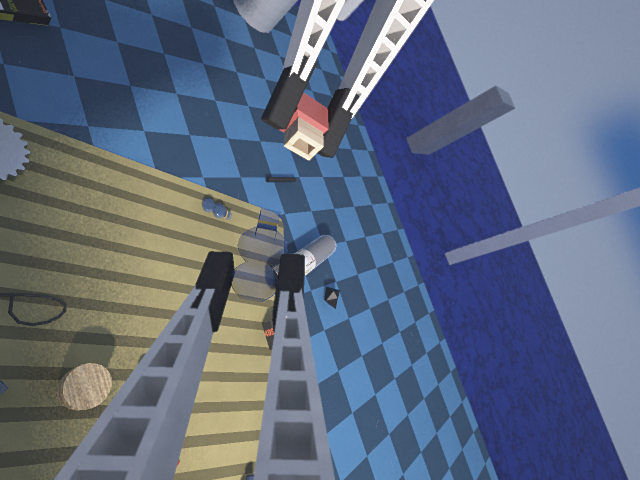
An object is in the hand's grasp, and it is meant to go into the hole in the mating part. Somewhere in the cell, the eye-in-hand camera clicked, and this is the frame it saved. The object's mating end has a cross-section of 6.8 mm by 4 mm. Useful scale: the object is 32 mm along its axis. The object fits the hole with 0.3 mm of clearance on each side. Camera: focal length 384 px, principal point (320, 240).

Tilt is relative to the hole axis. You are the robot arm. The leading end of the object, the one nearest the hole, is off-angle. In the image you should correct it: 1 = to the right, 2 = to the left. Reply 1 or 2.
2
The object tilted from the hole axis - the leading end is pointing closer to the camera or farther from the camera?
Closer
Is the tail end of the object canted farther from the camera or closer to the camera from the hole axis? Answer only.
Farther
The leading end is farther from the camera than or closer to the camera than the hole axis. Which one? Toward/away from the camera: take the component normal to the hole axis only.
Farther
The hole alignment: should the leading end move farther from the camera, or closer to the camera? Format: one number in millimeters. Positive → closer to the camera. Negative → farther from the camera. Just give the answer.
9.5
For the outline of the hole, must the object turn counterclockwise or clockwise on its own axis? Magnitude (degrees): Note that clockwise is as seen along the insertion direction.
Clockwise, 29.3 degrees
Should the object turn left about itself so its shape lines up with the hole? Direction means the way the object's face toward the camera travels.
No
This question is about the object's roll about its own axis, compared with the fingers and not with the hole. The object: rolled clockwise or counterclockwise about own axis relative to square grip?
Clockwise
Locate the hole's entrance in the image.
(303, 147)
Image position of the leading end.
(270, 212)
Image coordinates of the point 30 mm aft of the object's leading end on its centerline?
(252, 292)
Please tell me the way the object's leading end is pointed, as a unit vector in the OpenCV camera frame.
[0.14, -0.88, 0.45]
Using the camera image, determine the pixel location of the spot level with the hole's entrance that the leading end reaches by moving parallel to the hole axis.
(274, 164)
